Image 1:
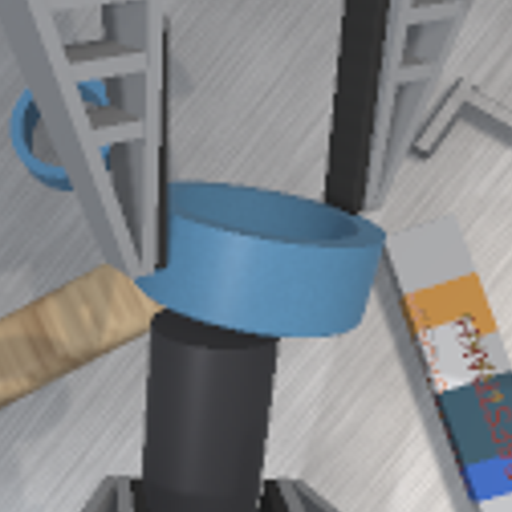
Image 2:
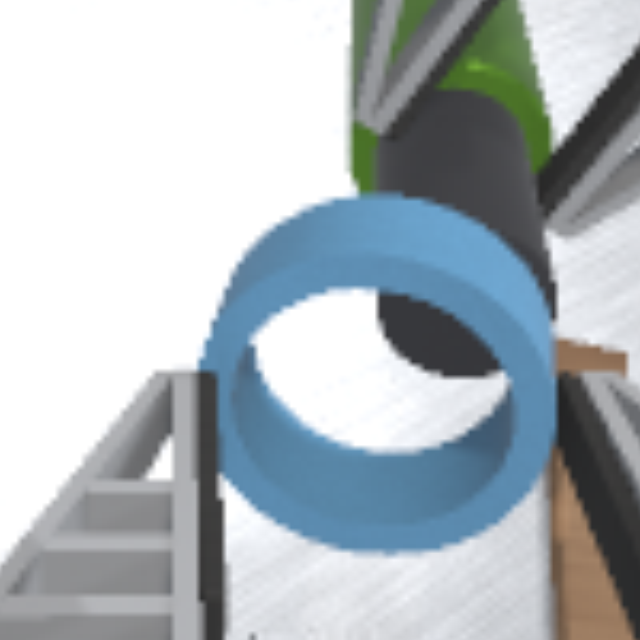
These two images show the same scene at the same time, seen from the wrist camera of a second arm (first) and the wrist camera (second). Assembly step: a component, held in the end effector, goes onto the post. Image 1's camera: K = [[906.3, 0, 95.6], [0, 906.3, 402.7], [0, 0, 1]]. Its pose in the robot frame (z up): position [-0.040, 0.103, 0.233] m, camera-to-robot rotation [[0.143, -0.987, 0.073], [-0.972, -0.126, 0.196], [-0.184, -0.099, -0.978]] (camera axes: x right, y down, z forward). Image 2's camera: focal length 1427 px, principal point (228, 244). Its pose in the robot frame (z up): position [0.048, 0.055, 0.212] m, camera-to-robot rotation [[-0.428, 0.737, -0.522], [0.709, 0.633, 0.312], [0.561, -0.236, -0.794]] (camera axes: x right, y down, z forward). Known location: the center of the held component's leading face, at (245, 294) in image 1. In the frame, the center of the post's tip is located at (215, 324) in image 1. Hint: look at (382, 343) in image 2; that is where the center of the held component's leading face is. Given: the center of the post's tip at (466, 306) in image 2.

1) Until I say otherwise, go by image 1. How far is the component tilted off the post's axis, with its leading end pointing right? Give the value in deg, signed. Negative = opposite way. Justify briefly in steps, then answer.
Leading end at (245, 294)
10 mm back along its center line: (263, 216)
If it were straight, that would be at (253, 215)
The difference has a component of 9.2 px right
At about 8.42 px/mm, that's 9.2 / 8.42 = 1.1 mm
Its back end leans asin(1.1 / 10) = 6° that way, so its leading end points left
Answer: -6
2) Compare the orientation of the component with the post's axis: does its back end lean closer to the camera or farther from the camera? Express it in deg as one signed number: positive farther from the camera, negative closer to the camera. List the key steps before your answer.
If it were straight, the component would be seen about 72° from end-on
It's seen about 73° from end-on
Its back end leans 73 - 72 = 1° farther from the camera, so its leading end points closer to the camera
Answer: 1
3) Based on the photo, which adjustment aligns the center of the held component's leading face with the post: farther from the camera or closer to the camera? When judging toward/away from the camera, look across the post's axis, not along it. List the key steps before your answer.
Image 1: leading end at (245, 294), post at (215, 324)
Image 2: leading end at (382, 343), post at (466, 306)
Let g be the gap along the axis, d the offset away from image 1's camera, and s the offset to the right in image 1
s ≈ 3.3 mm
In image 1 it looks 4.1 mm out along the axis: 0.94 g + 0.35 d - 0.01 s = 4.1
In image 2 it looks -7.5 mm across the axis (right is positive): -0.78 d - 0.63 s = -7.5
Solving: g = 1.8 mm, d = 7.0 mm
Answer: Closer
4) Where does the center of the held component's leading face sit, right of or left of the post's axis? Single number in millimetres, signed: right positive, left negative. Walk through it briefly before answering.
Leading end at (245, 294), post at (215, 324)
Gap along the axis ≈ 1.8 mm
Pushed straight on, it lands at (244, 307)
Its miss has a component of 27.1 px right
Scale that way ≈ 8.23 px/mm
Offset = 27.1 / 8.23 = 3.3 mm
Answer: 3.3
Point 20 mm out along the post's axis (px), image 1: (230, 154)
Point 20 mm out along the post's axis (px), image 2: (483, 454)
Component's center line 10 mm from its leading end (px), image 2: (371, 408)
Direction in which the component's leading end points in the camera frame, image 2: [0.18, -0.46, 0.87]
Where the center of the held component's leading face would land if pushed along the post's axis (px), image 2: (382, 332)
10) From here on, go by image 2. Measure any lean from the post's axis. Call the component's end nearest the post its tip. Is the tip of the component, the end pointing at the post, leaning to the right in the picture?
Yes
